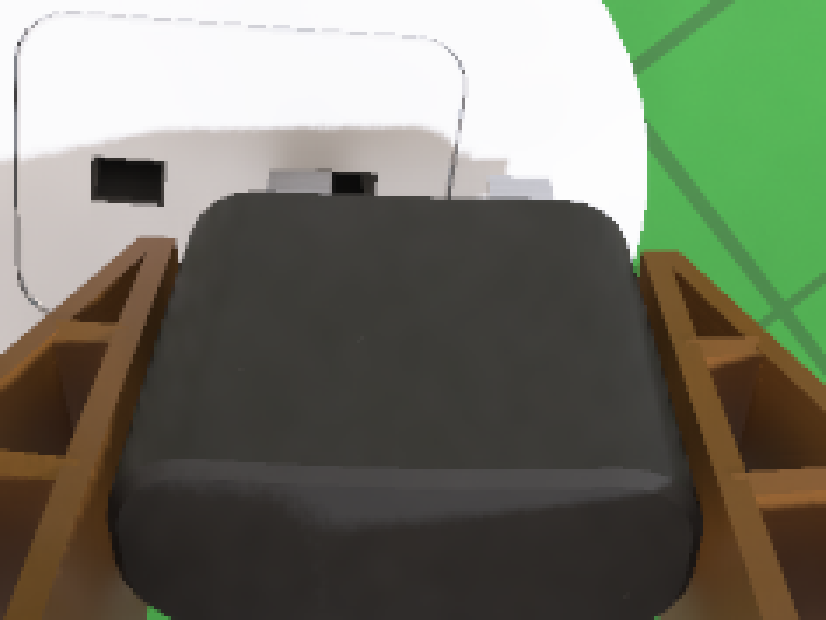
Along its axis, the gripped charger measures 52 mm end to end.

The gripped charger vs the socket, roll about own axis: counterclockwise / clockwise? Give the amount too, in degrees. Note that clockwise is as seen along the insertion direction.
counterclockwise, 6°
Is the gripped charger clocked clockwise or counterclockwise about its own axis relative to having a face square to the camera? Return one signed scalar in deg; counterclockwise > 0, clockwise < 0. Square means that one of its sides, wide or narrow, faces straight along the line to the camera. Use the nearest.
0
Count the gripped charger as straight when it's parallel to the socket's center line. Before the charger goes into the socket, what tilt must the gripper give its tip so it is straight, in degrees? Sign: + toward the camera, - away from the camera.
+2°
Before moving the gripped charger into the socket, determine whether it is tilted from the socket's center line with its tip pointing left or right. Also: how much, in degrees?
right, 9°
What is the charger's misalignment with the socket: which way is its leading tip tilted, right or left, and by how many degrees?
Right, 9 degrees
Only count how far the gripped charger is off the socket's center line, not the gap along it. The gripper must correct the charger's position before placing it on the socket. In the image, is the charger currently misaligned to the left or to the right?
To the right
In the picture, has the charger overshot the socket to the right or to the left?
It has overshot to the right.
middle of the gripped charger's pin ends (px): (410, 188)
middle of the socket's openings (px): (234, 188)
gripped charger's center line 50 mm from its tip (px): (404, 544)
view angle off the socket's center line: 30°
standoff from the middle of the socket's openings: 3.6 mm
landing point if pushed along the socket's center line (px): (405, 171)
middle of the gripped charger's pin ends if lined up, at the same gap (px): (235, 205)
